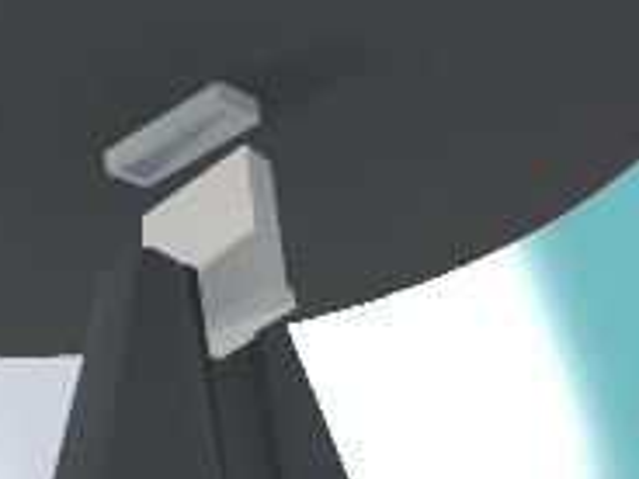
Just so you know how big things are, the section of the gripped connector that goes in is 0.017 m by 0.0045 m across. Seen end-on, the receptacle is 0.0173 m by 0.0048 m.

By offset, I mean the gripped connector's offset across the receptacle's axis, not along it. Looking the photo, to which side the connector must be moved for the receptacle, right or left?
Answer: Left
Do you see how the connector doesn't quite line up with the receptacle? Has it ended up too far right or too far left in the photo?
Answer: It's ended up too far right.
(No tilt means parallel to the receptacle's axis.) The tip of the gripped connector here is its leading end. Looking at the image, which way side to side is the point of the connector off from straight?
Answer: Right
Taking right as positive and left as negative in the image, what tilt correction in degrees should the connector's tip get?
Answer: -5°
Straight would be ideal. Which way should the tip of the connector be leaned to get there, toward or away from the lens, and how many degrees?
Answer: Toward the lens, 19°
